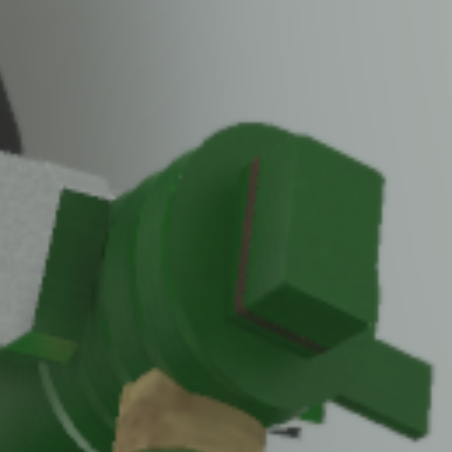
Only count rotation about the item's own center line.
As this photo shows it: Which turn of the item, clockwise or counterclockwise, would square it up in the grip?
Counterclockwise
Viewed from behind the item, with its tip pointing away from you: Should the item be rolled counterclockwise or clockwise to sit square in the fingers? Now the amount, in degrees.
11° clockwise
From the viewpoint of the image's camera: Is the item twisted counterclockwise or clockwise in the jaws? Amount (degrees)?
11° clockwise
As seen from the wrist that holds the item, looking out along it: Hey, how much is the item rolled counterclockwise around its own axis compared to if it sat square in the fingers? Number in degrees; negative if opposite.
11
